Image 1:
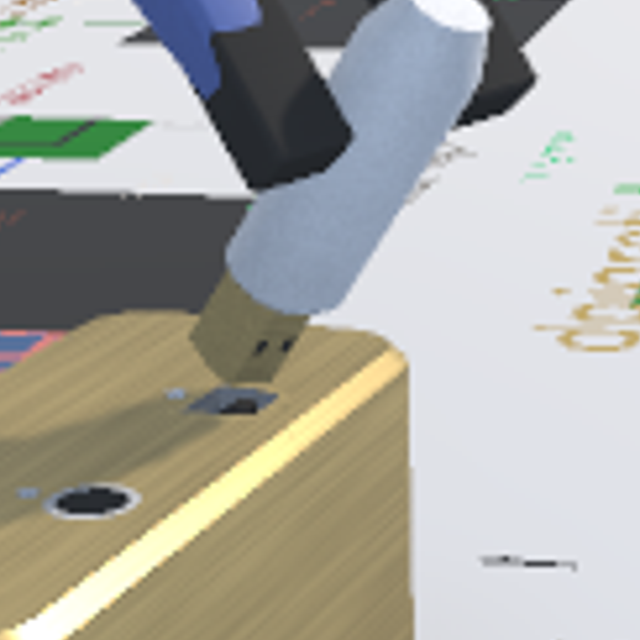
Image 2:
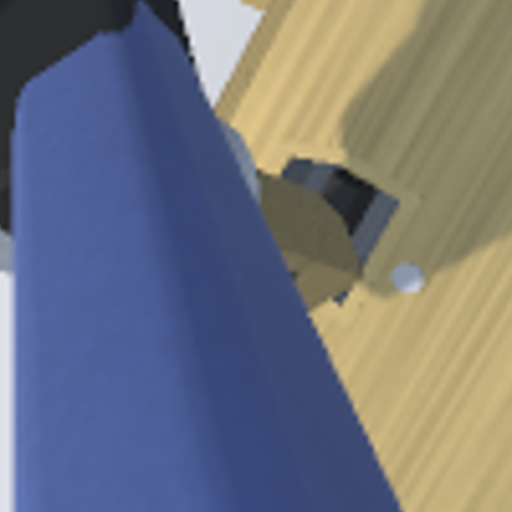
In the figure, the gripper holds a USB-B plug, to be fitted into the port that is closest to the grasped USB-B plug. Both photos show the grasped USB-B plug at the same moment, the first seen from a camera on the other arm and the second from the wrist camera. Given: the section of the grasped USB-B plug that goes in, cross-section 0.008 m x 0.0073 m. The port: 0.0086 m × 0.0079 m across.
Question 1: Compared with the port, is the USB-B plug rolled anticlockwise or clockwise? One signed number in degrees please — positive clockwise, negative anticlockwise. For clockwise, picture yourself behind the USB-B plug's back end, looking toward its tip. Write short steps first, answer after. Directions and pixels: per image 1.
Across its tip, its midline runs from (216, 336) to (250, 385)
Matched to the port, that would run from (205, 340) to (260, 381)
So it's rolled about 28° clockwise
Answer: 28

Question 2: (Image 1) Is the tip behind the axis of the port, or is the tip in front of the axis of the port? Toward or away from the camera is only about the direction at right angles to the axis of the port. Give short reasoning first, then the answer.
Image 1: tip at (233, 360), port at (234, 401)
Image 2: tip at (304, 259), port at (320, 222)
Let g be the gap along the axis, d the offset away from image 1's camera, and s the offset to the right in image 1
s ≈ 0.0 mm
In image 1 it looks 4.3 mm out along the axis: 0.95 g + 0.32 d = 4.3
In image 2 it looks 1.3 mm across the axis (down is positive): 0.75 d - 0.66 s = 1.3
Solving: g = 3.9 mm, d = 1.7 mm
Answer: Behind

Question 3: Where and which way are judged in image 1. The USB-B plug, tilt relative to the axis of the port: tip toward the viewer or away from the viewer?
Away
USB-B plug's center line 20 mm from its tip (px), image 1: (317, 221)
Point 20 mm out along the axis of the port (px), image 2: (236, 284)
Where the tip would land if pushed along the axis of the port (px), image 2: (319, 248)
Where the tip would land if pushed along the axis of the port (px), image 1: (234, 396)
